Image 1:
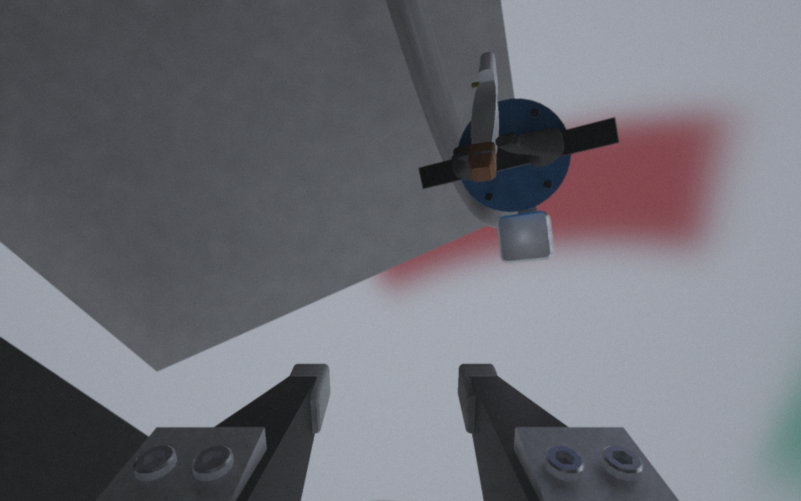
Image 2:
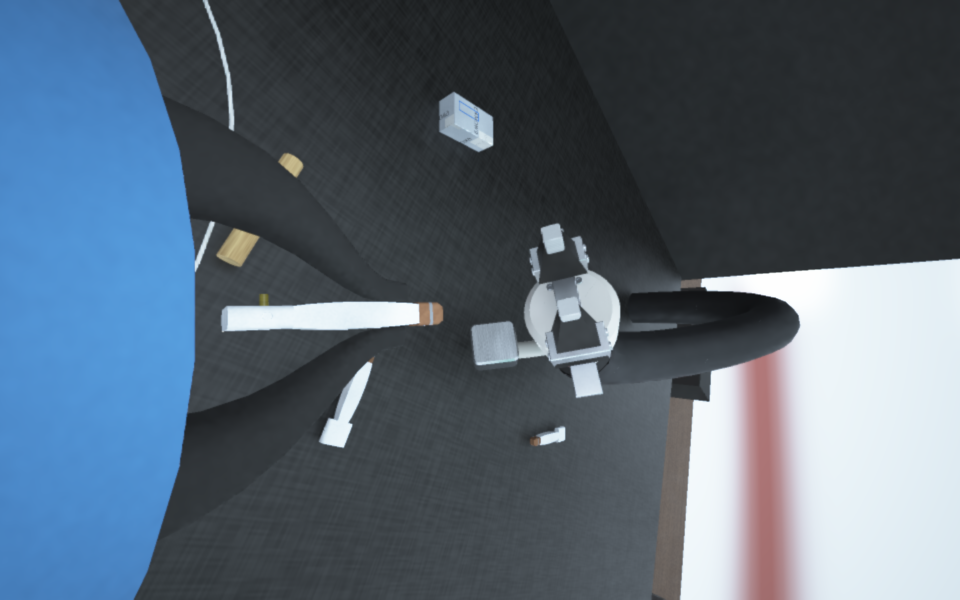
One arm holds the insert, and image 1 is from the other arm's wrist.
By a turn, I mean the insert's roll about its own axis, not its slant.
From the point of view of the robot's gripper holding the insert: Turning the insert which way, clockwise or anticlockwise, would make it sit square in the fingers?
clockwise
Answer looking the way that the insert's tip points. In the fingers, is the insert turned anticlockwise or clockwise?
anticlockwise
